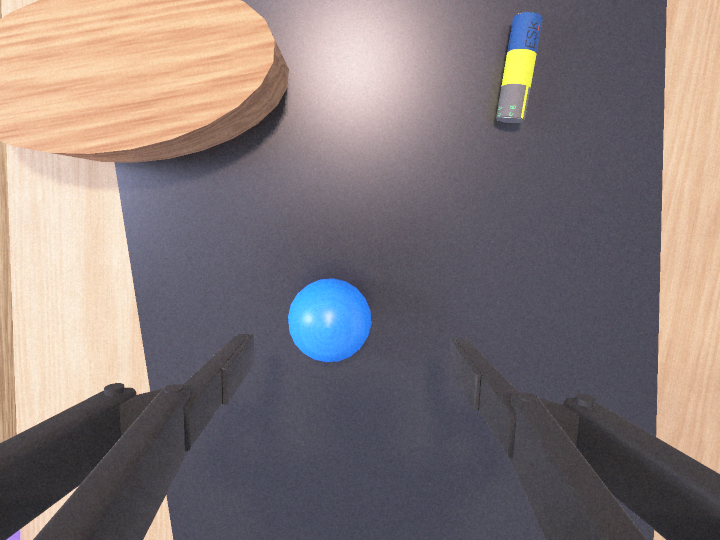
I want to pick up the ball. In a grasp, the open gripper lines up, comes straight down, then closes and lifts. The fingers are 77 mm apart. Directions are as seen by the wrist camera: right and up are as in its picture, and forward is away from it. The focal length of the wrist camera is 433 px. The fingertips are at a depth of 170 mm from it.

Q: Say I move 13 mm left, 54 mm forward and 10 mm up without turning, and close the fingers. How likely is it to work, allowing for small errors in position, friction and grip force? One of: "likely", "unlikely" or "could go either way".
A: likely

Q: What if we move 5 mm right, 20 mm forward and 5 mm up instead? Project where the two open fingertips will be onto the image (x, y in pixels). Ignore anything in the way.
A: (277, 329) and (452, 333)

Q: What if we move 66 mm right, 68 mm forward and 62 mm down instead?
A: (405, 439) and (544, 442)
